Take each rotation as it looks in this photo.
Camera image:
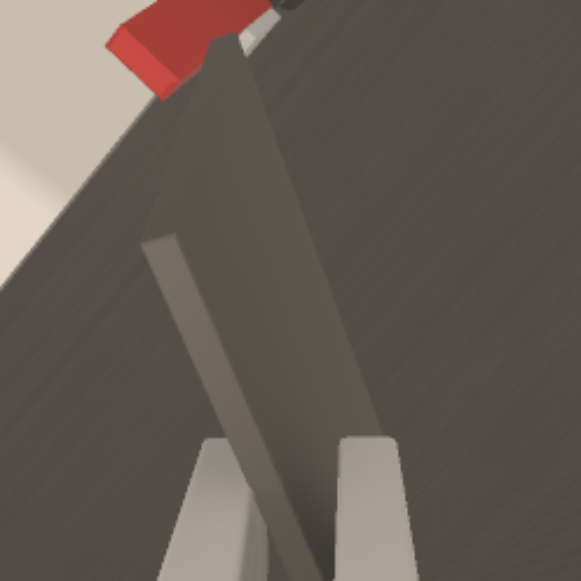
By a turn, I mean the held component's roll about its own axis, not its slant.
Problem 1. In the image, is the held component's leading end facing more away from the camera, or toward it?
away
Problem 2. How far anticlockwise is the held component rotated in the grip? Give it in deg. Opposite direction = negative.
16.5
